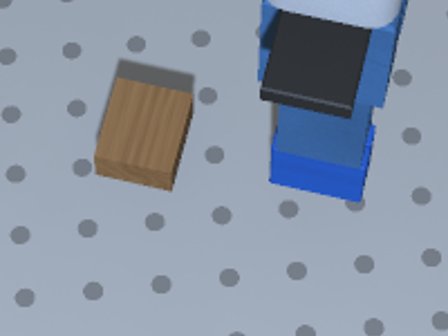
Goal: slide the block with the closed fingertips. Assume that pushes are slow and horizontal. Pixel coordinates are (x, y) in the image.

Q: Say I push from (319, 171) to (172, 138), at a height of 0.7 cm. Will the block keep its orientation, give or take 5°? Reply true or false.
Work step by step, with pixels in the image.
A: In the image, it goes mostly left.
The center of mass is at (144, 134).
The push's line passes through the center of mass.
Pushing left, through the center of mass, slides it with almost no turn.
Answer: true
